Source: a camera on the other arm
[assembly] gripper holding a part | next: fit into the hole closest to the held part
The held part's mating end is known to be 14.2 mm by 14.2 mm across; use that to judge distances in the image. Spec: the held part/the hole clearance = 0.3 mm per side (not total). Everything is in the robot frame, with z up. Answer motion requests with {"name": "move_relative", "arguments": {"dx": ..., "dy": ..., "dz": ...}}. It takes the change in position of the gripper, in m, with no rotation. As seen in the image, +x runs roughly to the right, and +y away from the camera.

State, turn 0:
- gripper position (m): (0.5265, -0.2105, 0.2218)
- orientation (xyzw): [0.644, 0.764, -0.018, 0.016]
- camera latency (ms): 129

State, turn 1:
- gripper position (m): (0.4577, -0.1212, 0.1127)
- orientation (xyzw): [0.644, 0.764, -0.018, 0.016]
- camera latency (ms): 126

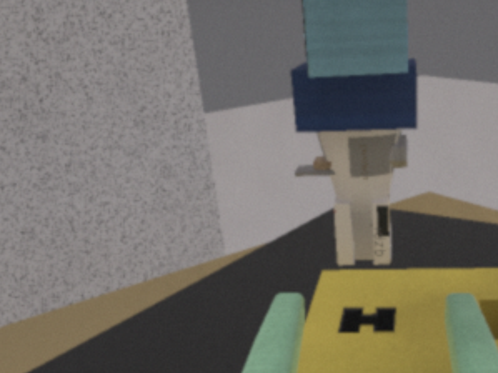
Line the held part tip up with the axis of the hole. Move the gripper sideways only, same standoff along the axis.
{"name": "move_relative", "arguments": {"dx": -0.0001, "dy": 0.0000, "dz": 0.0000}}
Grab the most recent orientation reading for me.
[0.644, 0.764, -0.018, 0.016]
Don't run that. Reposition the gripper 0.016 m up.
{"name": "move_relative", "arguments": {"dx": 0.0000, "dy": 0.0000, "dz": 0.0160}}
